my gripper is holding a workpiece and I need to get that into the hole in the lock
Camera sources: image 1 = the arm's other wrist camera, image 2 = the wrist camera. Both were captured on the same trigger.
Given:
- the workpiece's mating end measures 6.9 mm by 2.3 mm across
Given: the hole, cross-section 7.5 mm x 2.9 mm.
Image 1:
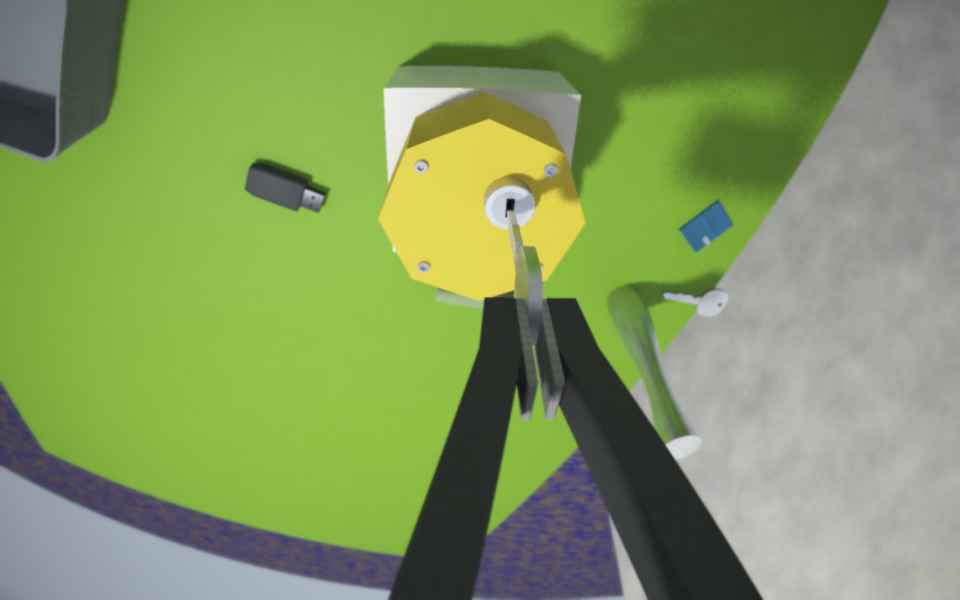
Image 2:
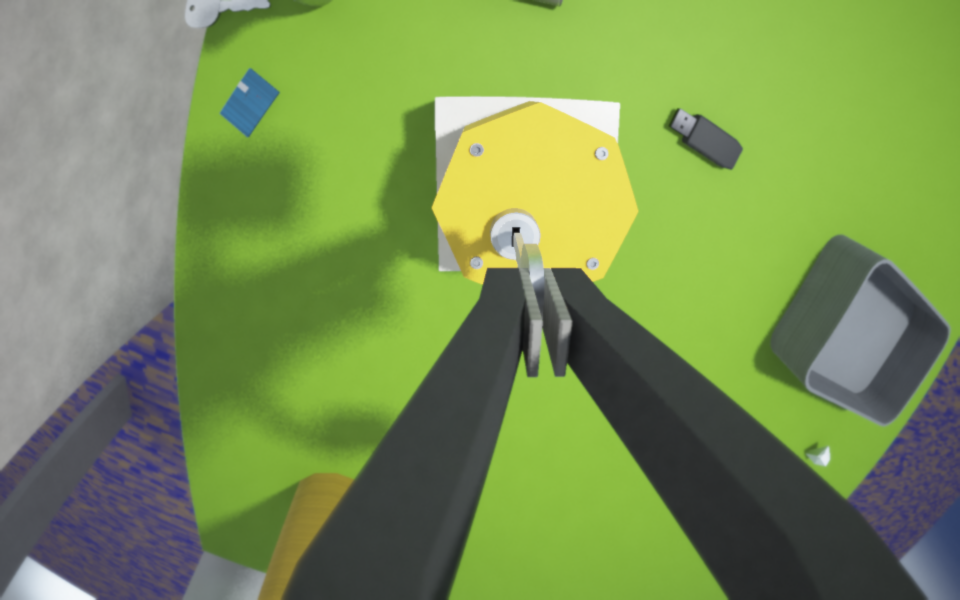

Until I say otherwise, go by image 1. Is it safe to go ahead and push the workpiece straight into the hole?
Yes. It's lined up and straight, so slide it straight in.
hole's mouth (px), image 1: [510, 208]
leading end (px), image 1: [510, 213]
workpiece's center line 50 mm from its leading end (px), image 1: [529, 311]
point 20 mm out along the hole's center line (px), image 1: [516, 239]
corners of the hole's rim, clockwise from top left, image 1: [506, 198], [515, 198], [513, 217], [504, 217]
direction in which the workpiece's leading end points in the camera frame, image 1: [-0.03, -0.64, 0.77]
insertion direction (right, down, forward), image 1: [-0.03, -0.64, 0.77]
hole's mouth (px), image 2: [515, 237]
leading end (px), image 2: [516, 239]
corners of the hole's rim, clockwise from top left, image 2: [511, 226], [520, 226], [519, 247], [511, 247]
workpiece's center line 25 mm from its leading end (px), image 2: [523, 266]
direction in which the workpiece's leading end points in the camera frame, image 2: [0.00, -0.43, 0.90]
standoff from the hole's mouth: 3.4 mm
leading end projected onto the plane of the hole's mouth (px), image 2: [515, 236]
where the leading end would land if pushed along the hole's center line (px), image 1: [509, 208]
